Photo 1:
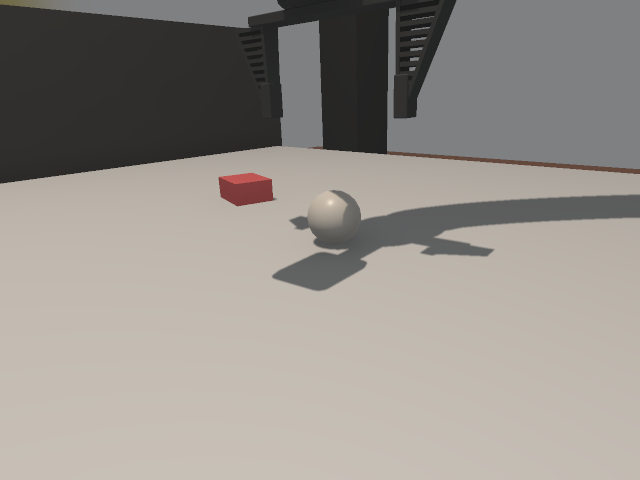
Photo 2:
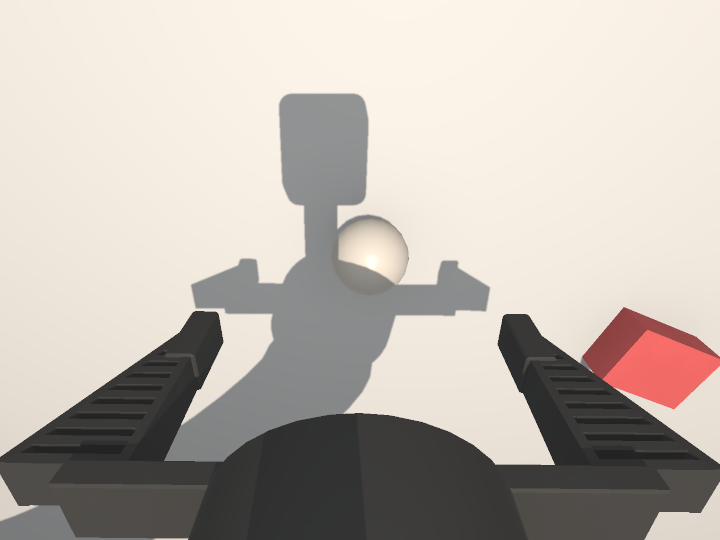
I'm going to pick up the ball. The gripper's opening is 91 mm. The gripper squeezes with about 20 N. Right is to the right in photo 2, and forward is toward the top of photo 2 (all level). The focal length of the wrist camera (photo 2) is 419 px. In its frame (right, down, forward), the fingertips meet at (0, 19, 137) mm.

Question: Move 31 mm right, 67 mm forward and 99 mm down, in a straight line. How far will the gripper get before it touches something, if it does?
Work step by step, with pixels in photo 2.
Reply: Path of the gripper's tip: (360, 328) to (428, 84)
Height above the table: 84 mm to -15 mm
After 106 mm, a finger hits the table at (300, 95).
Answer: About 106 mm

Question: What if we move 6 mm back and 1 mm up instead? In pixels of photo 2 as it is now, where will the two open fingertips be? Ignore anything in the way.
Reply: (223, 343) and (498, 345)

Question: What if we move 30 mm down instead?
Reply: (244, 283) and (477, 285)

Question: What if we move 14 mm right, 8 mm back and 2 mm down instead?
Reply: (269, 344) and (537, 347)
